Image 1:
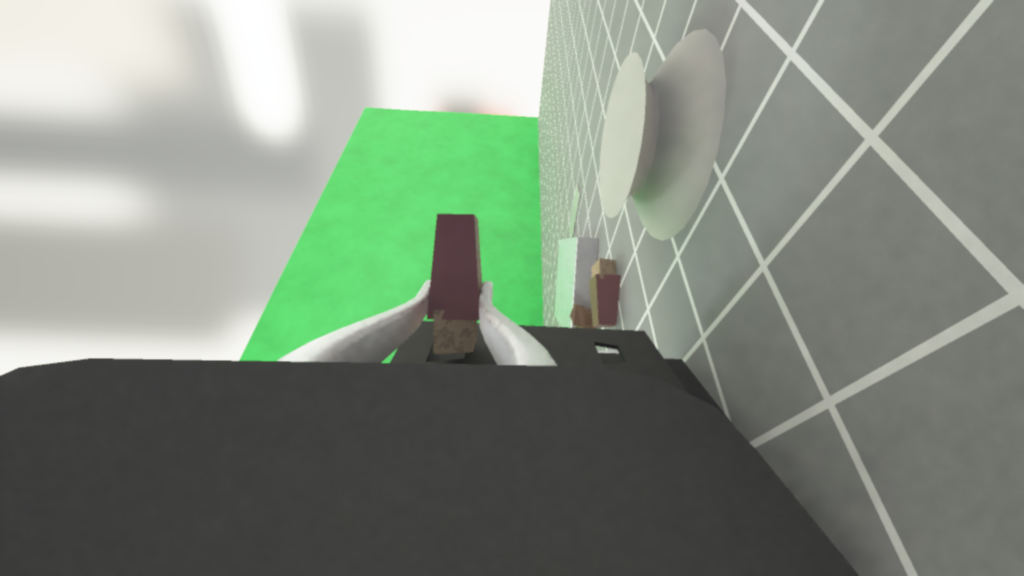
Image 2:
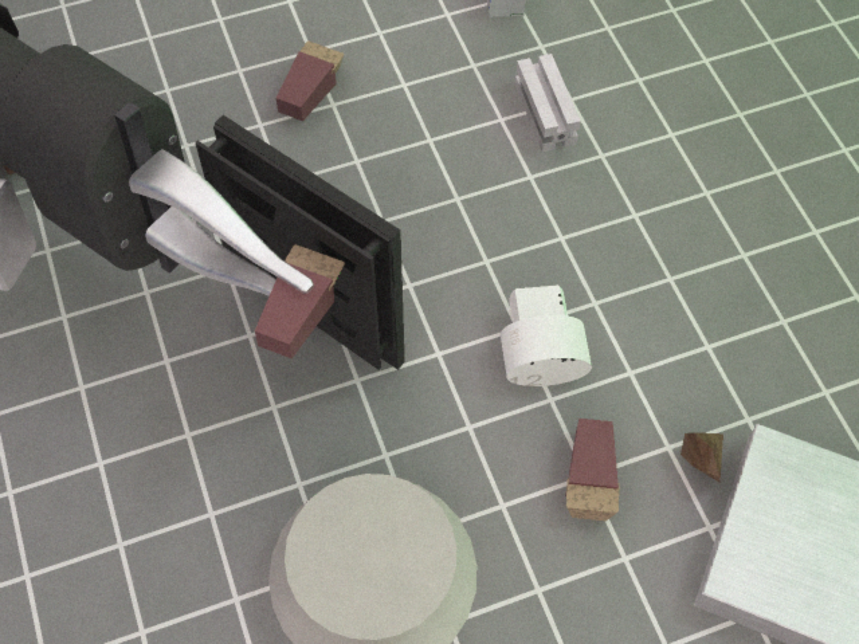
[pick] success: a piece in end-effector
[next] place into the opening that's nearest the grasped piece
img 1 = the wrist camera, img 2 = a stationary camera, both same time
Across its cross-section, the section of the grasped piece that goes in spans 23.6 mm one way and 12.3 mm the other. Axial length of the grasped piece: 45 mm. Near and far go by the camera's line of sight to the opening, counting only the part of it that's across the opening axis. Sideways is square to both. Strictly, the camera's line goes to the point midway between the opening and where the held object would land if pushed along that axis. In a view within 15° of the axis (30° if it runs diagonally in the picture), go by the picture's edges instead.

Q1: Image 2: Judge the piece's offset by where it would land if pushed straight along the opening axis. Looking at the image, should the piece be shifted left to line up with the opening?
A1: No

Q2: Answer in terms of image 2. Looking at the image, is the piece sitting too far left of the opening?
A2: Yes

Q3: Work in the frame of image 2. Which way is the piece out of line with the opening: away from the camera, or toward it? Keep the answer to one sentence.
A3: It is out of line away from the camera.

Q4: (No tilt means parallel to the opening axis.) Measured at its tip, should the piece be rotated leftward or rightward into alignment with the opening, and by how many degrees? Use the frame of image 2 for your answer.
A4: Rightward, 13.0°

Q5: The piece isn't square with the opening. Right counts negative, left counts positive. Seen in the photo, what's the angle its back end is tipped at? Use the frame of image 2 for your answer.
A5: -13.0°

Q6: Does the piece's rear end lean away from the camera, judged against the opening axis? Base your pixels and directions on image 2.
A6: No

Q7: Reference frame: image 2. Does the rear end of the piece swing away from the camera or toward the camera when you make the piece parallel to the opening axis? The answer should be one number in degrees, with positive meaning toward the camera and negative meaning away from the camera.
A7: -8.0
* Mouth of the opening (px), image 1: (449, 345)
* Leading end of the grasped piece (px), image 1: (457, 346)
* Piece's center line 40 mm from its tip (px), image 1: (458, 230)
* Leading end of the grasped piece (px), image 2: (320, 261)
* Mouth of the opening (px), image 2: (335, 258)
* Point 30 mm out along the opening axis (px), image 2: (288, 306)
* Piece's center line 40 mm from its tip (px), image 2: (278, 335)
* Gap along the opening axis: 3 mm
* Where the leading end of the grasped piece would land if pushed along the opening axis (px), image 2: (325, 256)
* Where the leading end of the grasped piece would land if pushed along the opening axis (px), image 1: (457, 354)

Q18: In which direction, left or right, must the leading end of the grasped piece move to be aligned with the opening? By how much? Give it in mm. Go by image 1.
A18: Left, 3 mm

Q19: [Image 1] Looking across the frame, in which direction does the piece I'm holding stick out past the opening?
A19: To the right.
